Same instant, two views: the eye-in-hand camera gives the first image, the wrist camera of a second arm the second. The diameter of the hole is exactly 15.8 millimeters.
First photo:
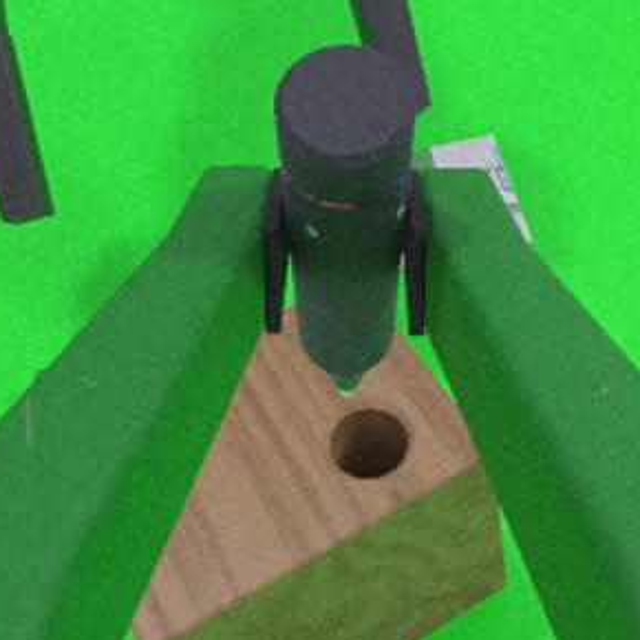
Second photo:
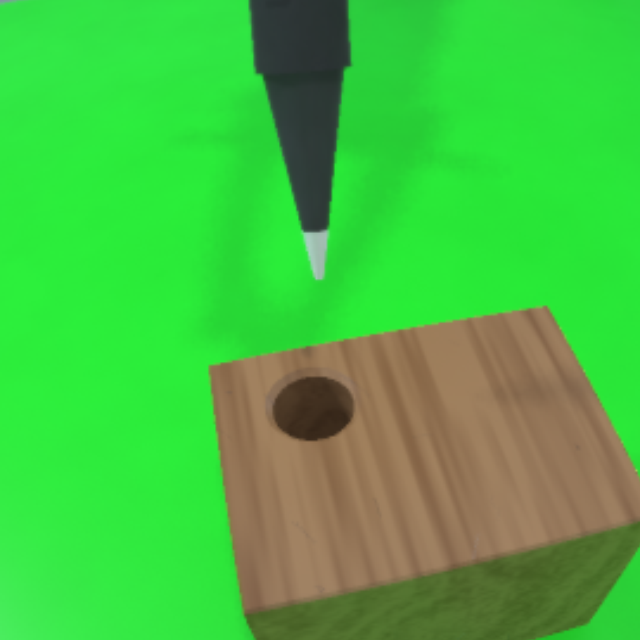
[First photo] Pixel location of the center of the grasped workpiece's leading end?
[346, 393]
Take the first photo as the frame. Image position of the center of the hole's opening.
[367, 439]
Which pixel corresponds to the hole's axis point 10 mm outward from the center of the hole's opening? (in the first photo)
[361, 409]
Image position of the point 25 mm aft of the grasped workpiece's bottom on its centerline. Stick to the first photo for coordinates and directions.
[346, 348]
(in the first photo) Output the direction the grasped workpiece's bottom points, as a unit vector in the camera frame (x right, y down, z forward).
[0.04, 0.53, 0.84]
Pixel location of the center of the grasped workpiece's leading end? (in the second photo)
[319, 278]
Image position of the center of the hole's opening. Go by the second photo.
[313, 403]
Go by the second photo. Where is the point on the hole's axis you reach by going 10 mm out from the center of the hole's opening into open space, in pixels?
[308, 367]
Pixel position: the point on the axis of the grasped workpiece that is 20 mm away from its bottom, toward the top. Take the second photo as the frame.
[310, 162]
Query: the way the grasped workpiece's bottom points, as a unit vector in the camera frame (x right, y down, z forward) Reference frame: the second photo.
[0.04, 0.82, 0.57]
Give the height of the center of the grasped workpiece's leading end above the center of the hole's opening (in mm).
25.4
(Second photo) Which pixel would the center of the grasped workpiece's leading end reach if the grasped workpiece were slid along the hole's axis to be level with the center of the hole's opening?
[328, 377]
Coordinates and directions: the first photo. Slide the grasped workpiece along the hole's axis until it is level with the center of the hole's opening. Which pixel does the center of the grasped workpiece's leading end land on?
[364, 471]
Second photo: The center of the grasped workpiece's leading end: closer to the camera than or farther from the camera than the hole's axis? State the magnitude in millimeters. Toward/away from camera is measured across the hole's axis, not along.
6.1 mm farther
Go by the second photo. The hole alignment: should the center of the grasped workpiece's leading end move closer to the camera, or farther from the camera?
closer
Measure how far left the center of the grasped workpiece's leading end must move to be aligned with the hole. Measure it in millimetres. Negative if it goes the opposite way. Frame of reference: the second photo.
3.4
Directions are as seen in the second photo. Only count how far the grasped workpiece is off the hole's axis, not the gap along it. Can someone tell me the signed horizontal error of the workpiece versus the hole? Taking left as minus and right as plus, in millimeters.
+3.4 mm
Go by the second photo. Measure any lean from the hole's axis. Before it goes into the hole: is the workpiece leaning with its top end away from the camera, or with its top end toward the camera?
away
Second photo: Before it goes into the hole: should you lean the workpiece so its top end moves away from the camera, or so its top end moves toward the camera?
toward
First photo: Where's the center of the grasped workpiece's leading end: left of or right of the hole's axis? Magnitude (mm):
2.0 mm left
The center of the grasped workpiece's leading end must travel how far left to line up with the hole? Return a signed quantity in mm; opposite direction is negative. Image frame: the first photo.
-2.0
